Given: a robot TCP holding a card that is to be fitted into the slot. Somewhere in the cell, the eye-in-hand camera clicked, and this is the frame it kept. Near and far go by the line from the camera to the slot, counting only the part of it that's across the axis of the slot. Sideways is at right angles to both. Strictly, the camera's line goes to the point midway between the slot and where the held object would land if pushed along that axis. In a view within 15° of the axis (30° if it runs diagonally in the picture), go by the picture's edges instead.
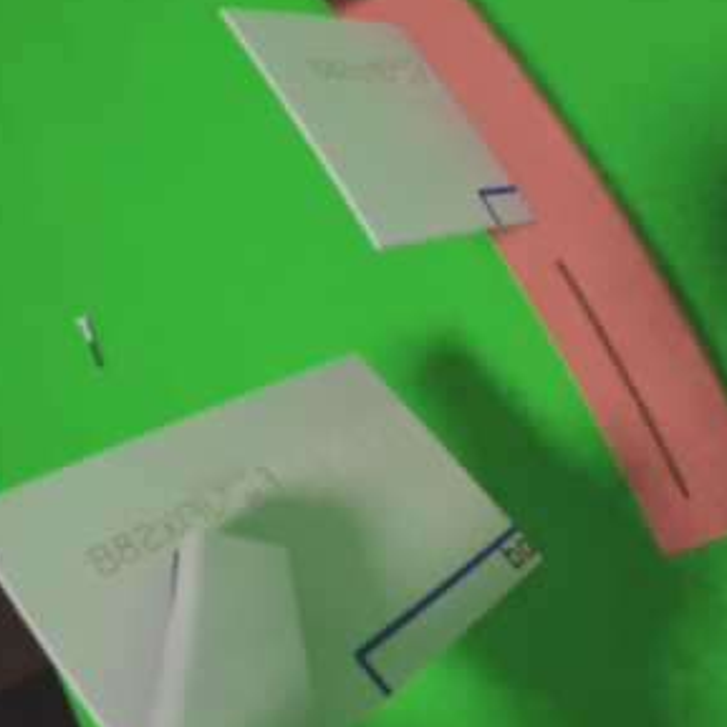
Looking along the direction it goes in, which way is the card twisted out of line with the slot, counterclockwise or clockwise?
It's twisted 16° counterclockwise out of line.
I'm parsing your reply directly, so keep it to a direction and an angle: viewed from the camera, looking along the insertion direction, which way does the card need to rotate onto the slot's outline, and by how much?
clockwise 16°
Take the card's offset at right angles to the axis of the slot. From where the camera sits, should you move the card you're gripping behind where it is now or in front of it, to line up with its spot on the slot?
In front
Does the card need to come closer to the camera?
Yes.
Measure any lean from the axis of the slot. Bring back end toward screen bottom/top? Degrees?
Toward screen top, 2°
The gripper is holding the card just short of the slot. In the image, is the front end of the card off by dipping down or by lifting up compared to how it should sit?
up
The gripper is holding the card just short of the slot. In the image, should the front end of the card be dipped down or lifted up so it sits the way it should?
down
